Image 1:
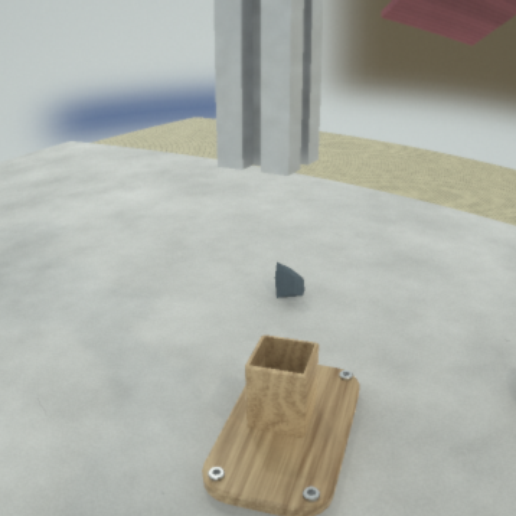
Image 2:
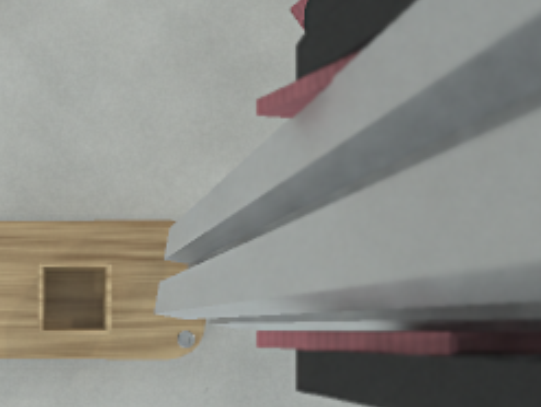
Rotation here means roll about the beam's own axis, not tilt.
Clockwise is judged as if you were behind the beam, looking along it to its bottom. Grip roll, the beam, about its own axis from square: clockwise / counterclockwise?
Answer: clockwise
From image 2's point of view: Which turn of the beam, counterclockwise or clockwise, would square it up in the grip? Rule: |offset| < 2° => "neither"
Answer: counterclockwise
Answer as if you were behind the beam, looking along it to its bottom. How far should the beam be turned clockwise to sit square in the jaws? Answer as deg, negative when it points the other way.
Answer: -10
